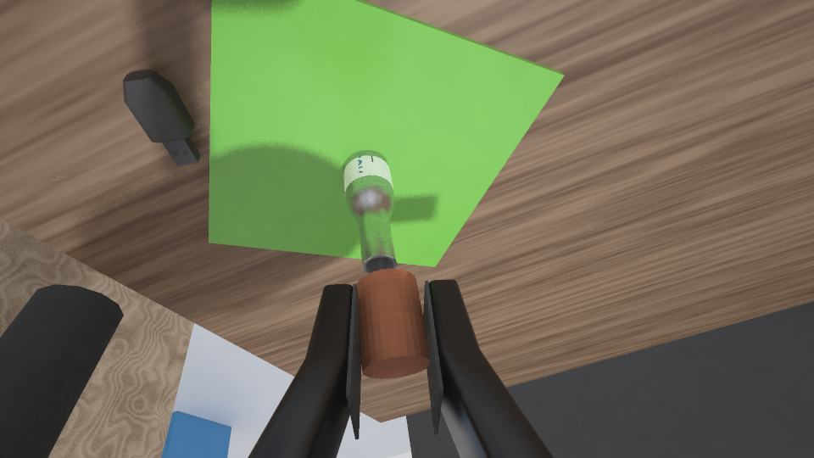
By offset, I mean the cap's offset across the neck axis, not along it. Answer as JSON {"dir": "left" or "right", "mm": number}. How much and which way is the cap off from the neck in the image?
{"dir": "right", "mm": 1.2}

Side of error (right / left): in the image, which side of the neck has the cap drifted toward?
Right

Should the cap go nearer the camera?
No

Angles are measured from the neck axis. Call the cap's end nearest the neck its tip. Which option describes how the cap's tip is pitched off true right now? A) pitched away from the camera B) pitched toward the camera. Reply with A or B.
B

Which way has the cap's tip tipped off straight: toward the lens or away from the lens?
Toward the lens, by 5°.
